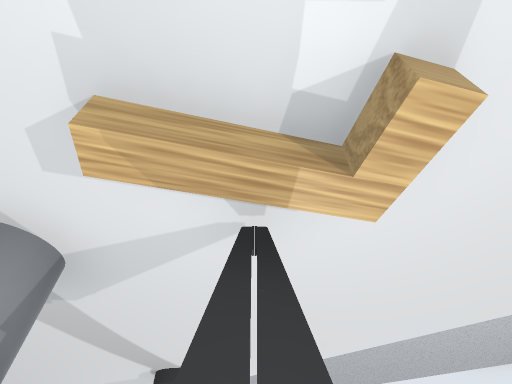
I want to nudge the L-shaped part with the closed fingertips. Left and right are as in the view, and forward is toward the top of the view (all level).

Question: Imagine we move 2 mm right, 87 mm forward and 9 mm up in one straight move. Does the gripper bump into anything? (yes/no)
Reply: yes
